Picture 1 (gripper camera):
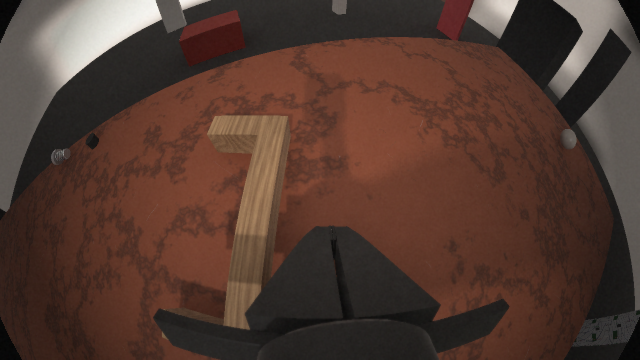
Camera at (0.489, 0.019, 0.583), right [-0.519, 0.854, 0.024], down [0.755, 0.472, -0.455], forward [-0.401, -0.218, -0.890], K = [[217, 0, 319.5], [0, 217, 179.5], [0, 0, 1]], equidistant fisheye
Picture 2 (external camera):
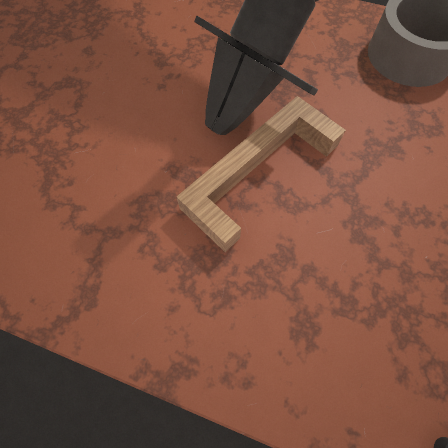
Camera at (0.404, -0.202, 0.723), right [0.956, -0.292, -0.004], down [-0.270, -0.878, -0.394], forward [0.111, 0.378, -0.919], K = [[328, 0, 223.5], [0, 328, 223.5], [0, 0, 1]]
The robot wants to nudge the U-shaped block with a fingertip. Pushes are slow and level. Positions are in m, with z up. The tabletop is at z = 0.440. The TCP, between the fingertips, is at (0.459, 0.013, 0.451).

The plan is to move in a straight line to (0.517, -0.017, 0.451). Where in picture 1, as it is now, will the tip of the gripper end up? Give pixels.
(239, 285)

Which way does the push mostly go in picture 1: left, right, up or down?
left

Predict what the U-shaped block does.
It slides, and turns clockwise by about 15° (seen from above).

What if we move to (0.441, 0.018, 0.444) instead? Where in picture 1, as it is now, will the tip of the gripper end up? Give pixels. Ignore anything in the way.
(350, 218)

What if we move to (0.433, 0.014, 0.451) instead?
(351, 203)

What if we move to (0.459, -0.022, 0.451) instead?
(285, 208)
